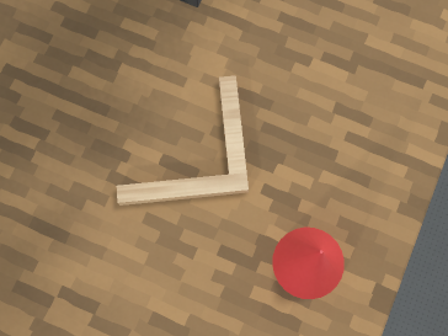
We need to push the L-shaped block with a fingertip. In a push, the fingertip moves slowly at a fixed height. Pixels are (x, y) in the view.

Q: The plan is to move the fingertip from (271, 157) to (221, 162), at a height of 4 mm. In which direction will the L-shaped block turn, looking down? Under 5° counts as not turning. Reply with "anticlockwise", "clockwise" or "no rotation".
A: no rotation
